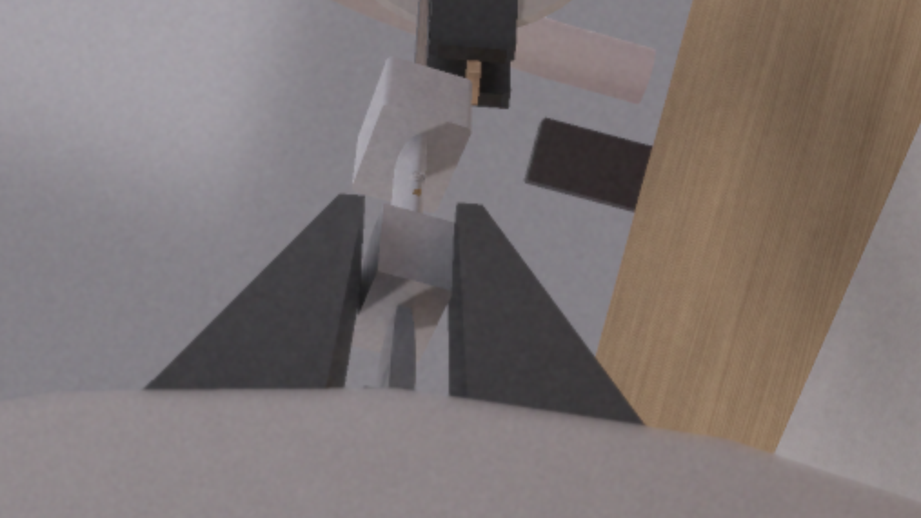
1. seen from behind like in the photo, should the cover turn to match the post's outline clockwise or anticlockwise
anticlockwise
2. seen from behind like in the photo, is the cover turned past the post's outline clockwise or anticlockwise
clockwise
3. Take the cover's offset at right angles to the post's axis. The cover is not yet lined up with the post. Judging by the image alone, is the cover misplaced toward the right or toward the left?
Toward the left
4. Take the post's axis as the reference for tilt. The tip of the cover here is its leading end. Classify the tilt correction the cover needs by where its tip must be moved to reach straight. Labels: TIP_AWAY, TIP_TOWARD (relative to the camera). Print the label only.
TIP_AWAY
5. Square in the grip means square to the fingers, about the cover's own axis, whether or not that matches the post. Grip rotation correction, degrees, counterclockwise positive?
+15°
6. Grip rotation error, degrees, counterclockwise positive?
-15°
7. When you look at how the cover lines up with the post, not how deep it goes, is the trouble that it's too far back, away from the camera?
No
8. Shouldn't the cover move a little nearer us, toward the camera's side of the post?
No
